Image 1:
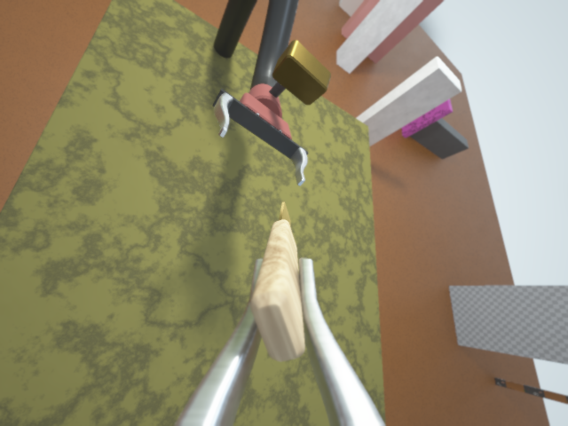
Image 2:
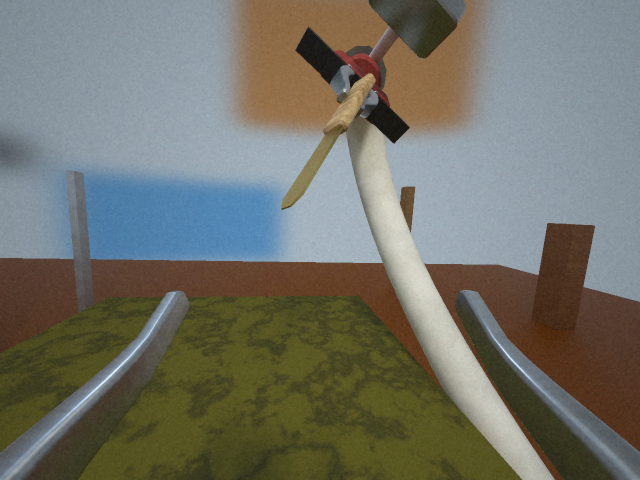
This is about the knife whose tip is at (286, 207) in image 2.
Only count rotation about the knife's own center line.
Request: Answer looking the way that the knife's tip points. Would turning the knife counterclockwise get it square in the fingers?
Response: No

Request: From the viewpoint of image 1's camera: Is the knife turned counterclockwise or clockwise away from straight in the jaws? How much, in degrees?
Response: Counterclockwise, 17°

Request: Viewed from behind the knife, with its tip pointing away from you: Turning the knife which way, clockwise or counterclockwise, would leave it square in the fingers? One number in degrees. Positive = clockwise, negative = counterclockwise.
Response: 17

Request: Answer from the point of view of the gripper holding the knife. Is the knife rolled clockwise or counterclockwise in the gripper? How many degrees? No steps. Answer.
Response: Counterclockwise, 17°
